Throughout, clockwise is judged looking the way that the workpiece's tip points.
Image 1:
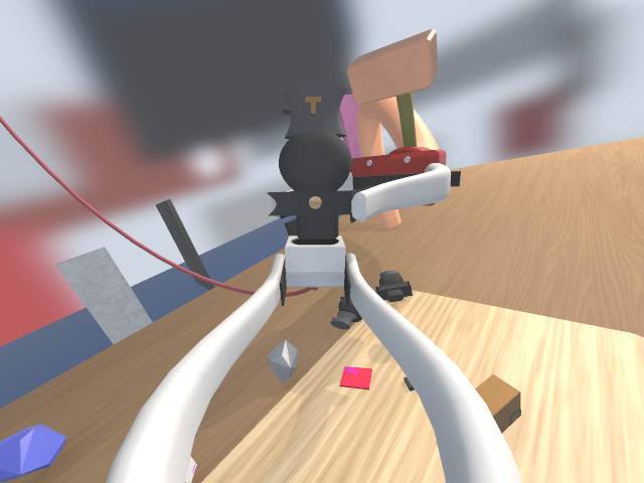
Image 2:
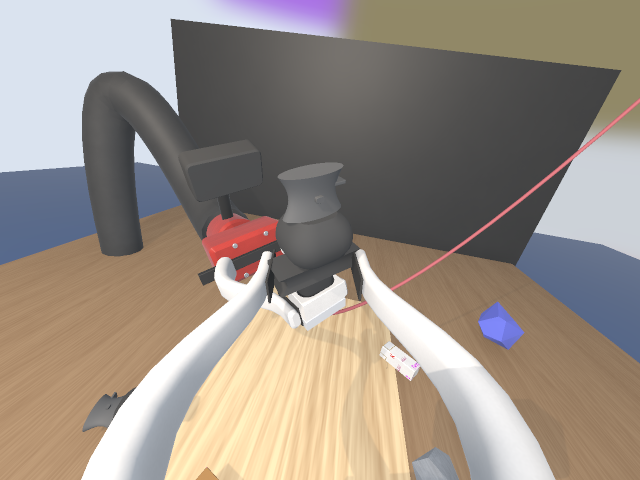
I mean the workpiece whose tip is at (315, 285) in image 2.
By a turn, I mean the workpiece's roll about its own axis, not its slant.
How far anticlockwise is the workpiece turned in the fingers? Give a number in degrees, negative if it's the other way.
29.0
